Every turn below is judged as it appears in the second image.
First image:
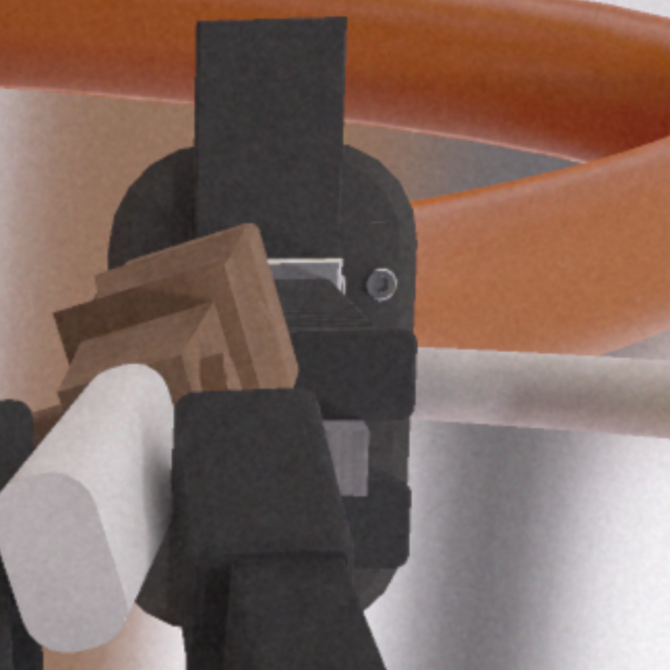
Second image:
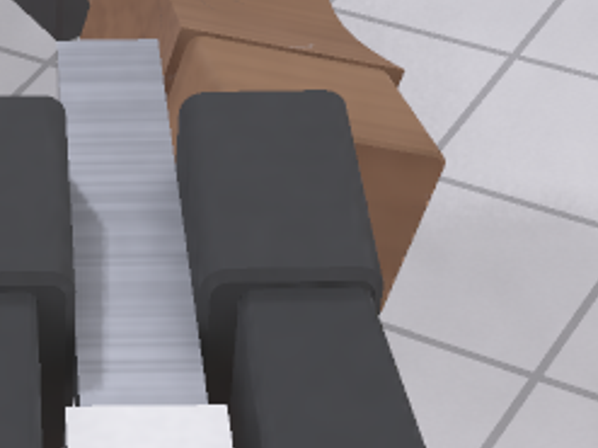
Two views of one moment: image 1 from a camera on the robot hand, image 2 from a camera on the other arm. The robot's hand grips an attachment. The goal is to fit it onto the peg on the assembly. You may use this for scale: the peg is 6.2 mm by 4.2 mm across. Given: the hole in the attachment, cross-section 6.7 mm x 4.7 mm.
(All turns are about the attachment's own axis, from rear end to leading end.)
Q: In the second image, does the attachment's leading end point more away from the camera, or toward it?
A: toward

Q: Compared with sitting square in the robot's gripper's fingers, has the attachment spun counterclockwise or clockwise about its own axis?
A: clockwise

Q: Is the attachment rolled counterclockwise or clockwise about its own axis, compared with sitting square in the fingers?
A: clockwise
